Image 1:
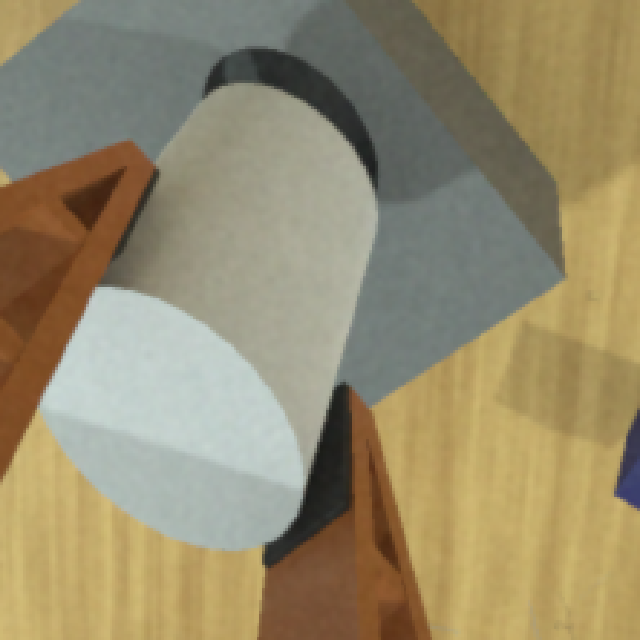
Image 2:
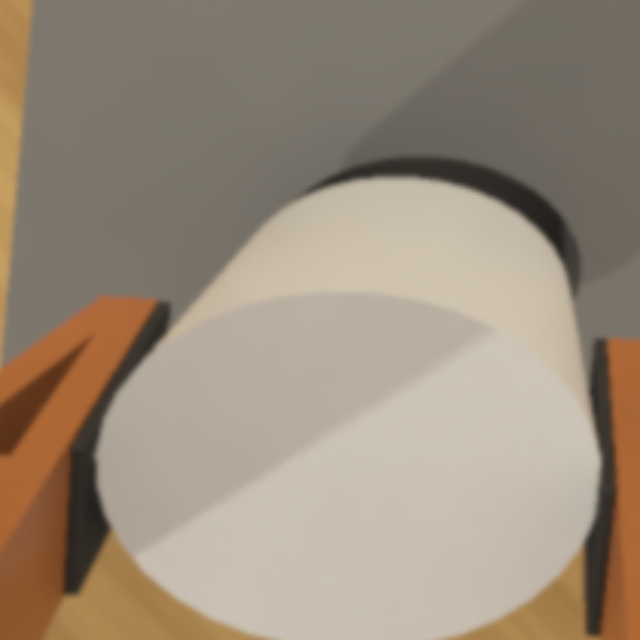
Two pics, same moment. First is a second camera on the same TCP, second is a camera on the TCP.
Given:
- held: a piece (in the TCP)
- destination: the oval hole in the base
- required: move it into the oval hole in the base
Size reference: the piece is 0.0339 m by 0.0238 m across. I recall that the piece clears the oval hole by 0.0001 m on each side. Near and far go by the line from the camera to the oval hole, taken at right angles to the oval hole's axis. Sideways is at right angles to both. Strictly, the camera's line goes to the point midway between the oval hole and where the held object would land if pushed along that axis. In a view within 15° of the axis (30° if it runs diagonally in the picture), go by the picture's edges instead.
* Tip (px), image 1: [283, 179]
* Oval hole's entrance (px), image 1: [289, 141]
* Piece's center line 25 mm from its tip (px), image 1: [239, 269]
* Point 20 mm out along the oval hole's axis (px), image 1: [259, 188]
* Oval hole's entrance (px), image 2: [425, 266]
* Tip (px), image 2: [403, 296]
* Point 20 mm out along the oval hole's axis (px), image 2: [427, 323]
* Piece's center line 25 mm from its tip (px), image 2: [384, 360]
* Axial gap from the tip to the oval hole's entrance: 11.6 mm
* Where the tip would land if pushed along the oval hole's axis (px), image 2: [403, 265]
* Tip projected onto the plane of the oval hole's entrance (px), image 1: [298, 152]
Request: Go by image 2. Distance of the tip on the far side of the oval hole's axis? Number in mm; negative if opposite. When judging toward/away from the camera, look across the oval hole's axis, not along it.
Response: -0.3
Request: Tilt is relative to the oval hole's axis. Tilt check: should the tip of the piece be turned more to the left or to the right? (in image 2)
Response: left
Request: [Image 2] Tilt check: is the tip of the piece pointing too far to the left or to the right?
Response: right
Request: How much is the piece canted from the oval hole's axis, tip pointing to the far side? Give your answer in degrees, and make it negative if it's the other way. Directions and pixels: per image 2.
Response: 4
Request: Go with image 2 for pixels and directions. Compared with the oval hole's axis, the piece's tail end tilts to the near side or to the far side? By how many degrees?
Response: 4° to the near side
